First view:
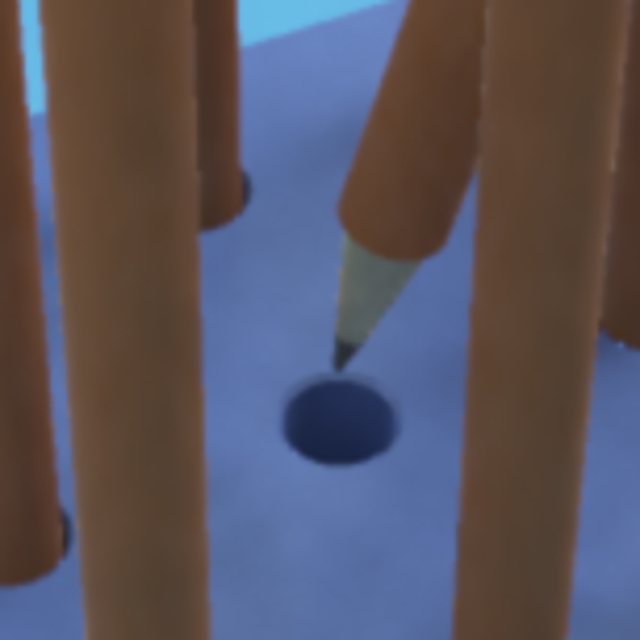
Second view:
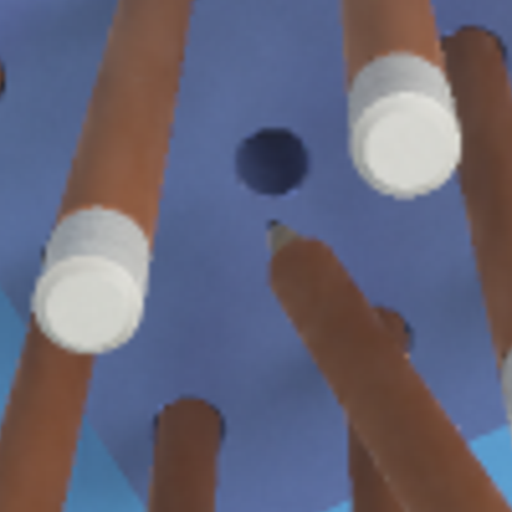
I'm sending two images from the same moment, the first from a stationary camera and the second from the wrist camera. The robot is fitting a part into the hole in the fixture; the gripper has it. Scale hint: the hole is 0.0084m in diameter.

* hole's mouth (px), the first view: (339, 418)
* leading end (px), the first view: (338, 367)
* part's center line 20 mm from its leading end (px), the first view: (413, 166)
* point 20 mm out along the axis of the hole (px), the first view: (342, 224)
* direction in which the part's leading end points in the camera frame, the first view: [-0.24, 0.63, 0.74]
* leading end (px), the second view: (271, 222)
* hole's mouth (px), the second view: (272, 164)
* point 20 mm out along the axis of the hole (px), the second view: (270, 228)
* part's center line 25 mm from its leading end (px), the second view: (326, 307)
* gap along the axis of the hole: 9.4 mm
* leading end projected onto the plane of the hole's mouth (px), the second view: (272, 192)
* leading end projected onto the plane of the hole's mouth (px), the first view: (336, 455)
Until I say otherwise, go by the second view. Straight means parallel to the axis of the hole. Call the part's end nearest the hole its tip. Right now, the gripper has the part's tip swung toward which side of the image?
Left
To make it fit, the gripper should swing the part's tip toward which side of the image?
Right
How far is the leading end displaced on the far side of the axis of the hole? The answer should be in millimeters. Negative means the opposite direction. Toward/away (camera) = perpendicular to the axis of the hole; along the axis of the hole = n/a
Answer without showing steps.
3.6
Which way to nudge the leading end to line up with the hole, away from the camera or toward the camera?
toward
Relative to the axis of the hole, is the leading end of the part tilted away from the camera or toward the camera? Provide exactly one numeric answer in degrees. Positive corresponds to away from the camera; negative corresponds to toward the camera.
1
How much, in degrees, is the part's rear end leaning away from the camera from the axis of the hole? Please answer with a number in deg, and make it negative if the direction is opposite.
-1
